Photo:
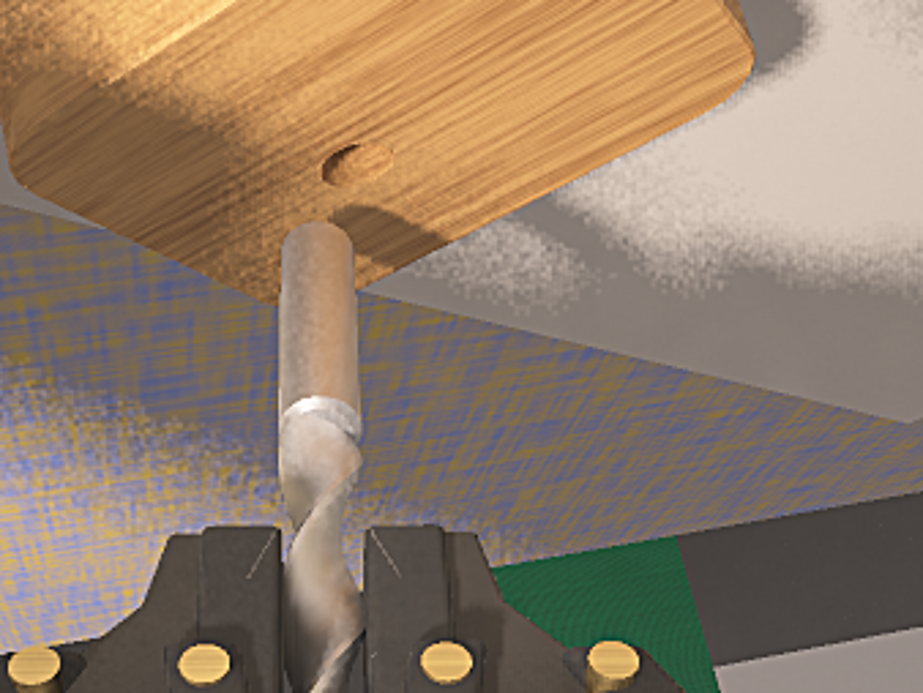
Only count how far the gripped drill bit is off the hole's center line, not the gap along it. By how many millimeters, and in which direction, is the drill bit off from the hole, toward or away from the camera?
2.1 mm away from the camera
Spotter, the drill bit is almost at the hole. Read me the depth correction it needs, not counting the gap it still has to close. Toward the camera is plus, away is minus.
+2.1 mm
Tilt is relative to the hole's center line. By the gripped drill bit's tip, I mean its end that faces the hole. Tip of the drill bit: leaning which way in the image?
Right
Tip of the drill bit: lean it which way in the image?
Left
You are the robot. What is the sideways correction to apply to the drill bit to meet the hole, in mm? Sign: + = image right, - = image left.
+7.8 mm
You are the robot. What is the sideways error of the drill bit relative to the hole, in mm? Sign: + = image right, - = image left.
-7.8 mm
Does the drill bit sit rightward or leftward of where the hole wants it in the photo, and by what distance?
Leftward, 7.8 mm
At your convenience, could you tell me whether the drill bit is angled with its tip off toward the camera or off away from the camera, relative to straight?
Away
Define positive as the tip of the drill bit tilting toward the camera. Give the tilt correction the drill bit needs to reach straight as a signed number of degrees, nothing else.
30
